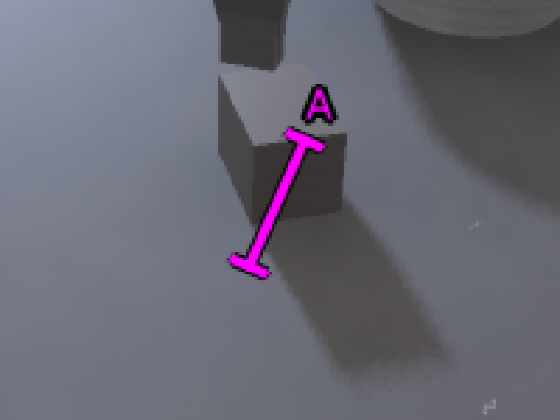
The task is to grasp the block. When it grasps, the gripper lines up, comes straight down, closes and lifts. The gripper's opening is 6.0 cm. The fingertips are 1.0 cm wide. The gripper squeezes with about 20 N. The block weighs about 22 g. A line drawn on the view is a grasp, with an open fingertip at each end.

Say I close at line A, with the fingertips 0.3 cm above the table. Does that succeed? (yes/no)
no
